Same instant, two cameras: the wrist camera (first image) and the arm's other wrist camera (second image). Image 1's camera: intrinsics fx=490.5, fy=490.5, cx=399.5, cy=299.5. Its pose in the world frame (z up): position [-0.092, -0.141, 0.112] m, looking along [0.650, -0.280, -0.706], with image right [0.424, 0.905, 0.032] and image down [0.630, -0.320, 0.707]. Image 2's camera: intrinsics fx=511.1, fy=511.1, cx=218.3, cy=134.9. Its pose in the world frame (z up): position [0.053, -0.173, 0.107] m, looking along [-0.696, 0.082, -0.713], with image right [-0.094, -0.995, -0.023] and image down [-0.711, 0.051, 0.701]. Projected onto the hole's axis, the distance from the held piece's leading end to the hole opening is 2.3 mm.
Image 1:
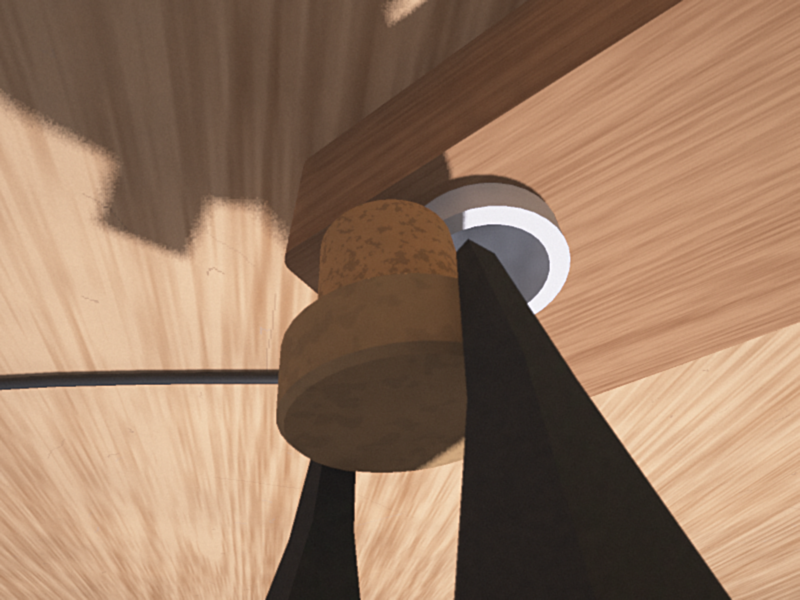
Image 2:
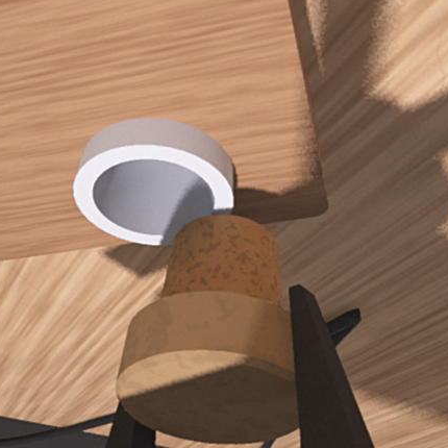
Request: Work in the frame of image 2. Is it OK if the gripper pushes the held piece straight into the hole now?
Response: No. Tilt the held piece's rear end 3° to the right and 5° away from the viewer, pivoting on its leading end. Shift the held piece 15.7 mm to the left and 12.8 mm toward the viewer. Then slide it straight in.
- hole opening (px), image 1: [484, 276]
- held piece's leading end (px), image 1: [387, 252]
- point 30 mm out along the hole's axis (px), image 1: [515, 413]
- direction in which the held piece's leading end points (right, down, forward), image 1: [-0.10, -0.75, 0.65]
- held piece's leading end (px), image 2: [225, 250]
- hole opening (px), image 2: [153, 200]
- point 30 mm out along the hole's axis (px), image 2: [132, 348]
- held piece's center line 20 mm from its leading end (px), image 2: [219, 336]
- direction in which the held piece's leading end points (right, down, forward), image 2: [0.07, -0.63, 0.77]
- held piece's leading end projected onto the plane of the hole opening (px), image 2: [225, 241]
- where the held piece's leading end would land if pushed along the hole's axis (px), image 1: [386, 244]
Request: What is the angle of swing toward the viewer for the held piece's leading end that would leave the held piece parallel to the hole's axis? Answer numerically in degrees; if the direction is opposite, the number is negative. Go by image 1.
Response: -4
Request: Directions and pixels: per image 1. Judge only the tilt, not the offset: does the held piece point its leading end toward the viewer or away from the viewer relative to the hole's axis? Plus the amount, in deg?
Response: 4° toward
